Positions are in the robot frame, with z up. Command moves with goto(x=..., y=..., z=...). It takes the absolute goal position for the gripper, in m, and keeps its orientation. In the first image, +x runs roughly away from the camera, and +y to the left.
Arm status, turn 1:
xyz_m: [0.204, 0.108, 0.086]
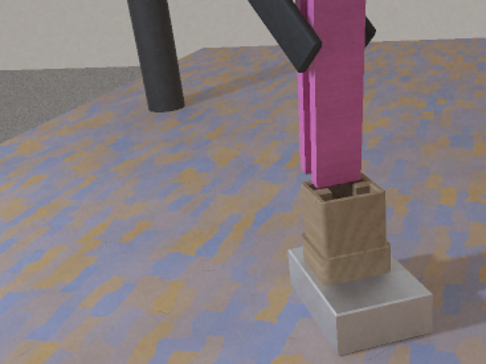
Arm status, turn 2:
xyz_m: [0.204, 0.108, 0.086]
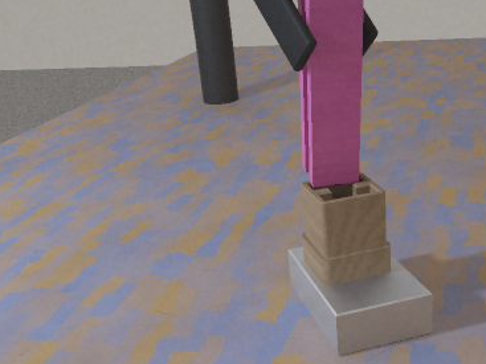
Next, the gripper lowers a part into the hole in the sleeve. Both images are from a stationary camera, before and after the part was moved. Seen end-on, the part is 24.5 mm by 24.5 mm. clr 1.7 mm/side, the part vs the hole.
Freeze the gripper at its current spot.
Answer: goto(x=0.204, y=0.108, z=0.086)
